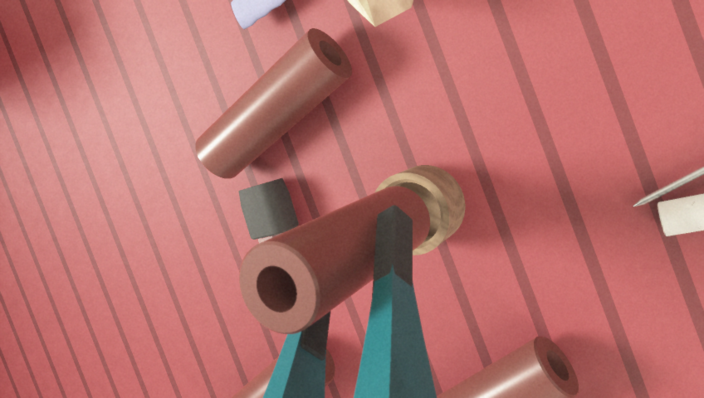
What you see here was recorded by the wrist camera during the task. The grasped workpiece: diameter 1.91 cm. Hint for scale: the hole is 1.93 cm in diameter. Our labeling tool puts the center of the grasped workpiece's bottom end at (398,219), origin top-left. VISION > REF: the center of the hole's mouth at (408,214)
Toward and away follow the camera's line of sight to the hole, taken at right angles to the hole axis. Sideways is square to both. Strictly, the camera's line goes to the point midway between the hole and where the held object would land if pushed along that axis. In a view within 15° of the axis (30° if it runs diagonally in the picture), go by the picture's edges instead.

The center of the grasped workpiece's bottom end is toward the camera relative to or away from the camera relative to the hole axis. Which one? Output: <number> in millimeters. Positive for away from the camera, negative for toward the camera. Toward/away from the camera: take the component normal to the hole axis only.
-2
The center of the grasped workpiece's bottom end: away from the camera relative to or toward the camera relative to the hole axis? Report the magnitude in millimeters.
2 mm toward
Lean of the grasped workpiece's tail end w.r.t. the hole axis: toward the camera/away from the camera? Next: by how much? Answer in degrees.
0°
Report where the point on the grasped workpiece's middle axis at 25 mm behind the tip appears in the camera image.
(358,242)
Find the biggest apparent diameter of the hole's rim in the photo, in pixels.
64
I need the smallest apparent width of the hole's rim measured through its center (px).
57
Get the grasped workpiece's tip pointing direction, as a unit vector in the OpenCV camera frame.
[0.46, -0.20, 0.86]
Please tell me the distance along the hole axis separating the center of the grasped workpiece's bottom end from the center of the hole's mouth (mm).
11
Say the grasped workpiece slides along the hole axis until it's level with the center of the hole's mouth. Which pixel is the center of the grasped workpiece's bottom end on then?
(412,210)
